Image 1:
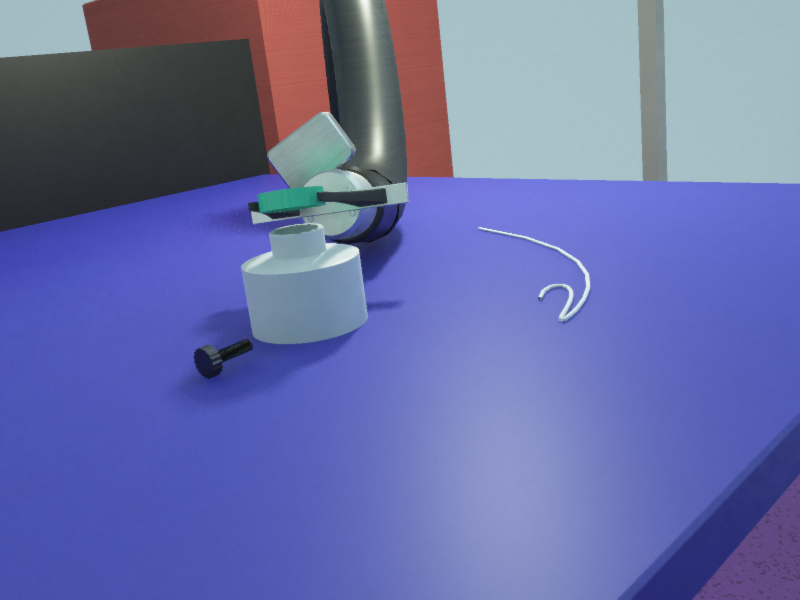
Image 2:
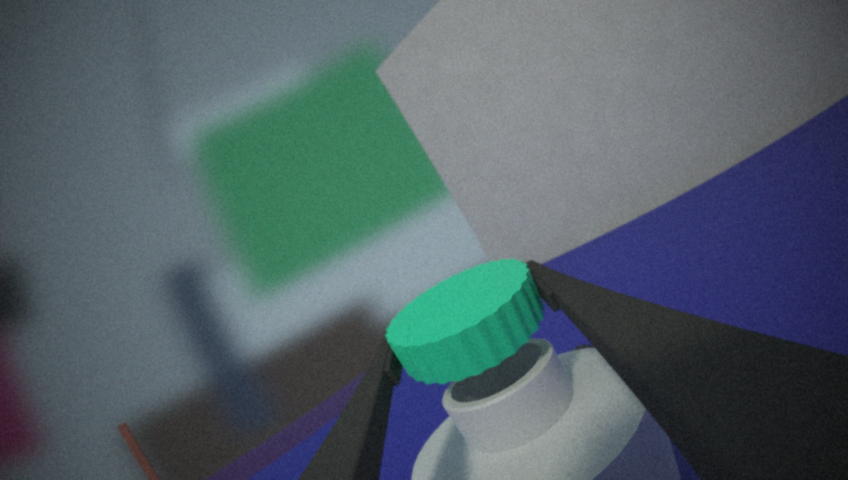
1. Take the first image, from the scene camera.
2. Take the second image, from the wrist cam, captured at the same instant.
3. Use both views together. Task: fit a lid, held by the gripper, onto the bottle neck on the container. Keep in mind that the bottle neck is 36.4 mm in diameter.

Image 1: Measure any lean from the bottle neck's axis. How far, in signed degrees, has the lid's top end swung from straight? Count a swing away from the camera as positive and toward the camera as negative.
+12°

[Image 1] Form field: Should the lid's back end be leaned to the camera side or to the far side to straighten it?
The back end should be leaned 12° to the camera side.

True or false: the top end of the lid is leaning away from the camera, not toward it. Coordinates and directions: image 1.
True
